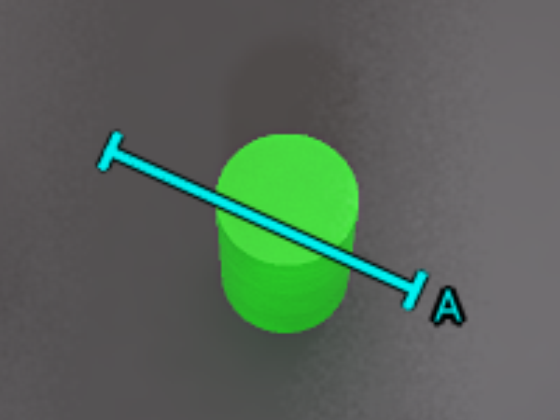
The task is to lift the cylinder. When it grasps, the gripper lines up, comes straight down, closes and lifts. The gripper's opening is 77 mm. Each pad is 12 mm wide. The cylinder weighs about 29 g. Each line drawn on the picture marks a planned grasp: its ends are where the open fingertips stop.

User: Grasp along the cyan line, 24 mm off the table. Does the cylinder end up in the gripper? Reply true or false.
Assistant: true
